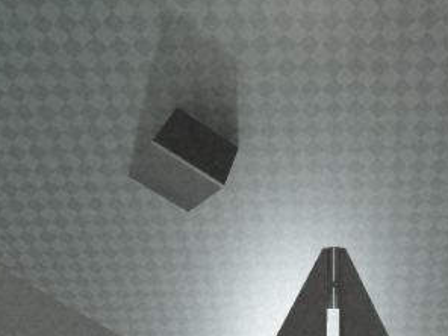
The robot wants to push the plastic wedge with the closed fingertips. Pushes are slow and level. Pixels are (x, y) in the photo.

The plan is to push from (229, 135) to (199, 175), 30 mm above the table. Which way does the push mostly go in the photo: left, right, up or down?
down

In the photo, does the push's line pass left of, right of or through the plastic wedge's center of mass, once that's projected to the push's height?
Right of it

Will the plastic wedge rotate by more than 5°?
Yes.
